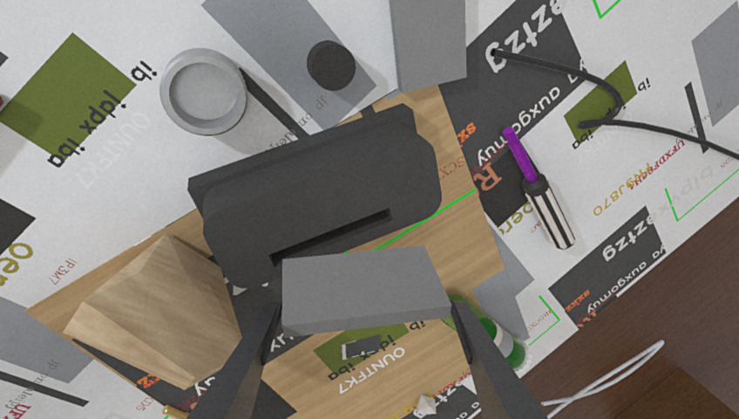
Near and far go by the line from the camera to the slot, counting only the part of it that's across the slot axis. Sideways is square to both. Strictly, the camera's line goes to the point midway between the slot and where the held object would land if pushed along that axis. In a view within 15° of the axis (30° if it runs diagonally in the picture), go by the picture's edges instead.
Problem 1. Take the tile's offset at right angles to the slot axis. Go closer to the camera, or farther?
Farther.
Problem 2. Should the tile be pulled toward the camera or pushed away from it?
pushed
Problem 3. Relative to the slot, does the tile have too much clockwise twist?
Yes.
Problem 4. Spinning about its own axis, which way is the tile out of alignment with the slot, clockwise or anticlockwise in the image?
It's out clockwise.
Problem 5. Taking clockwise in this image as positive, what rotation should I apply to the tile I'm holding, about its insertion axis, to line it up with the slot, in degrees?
-13.4°
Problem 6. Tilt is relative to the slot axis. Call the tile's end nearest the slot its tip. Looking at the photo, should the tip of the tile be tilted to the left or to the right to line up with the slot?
To the left.
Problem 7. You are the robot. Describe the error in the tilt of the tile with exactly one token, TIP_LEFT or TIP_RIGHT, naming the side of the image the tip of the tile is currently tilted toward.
TIP_RIGHT
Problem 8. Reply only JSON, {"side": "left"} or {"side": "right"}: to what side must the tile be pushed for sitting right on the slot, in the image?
{"side": "left"}
